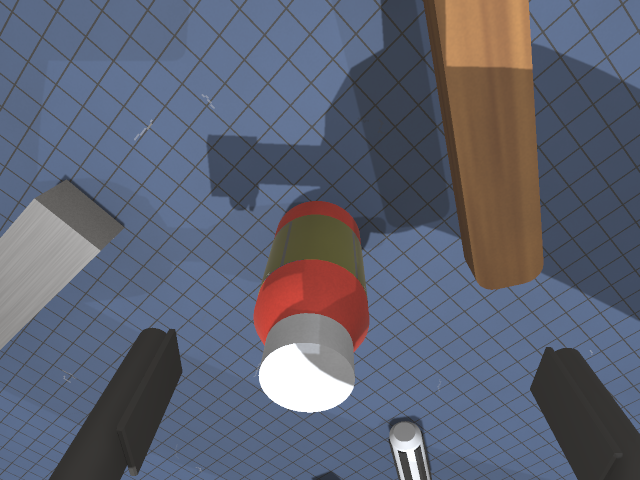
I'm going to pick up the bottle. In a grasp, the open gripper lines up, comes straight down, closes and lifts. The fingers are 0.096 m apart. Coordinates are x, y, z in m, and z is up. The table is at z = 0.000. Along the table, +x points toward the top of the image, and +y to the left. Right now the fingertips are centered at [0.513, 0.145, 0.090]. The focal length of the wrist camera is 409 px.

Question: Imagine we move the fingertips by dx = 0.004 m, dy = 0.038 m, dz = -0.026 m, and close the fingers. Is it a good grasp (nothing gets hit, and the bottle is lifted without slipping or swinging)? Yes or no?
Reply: No

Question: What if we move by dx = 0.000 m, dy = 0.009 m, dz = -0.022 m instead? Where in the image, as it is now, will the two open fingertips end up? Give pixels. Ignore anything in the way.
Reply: [175, 301] and [478, 315]

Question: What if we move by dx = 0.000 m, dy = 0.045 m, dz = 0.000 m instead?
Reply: [16, 346] and [367, 363]

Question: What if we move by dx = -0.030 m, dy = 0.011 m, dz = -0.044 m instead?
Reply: [202, 327] and [442, 338]

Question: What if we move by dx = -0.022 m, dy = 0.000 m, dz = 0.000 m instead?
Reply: [191, 406] and [518, 423]

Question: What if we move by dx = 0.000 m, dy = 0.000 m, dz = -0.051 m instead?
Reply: [224, 255] and [478, 266]

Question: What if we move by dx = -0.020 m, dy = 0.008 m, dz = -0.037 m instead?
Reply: [201, 320] and [458, 332]

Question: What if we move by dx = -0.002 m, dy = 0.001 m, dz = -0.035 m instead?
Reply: [213, 284] and [489, 297]
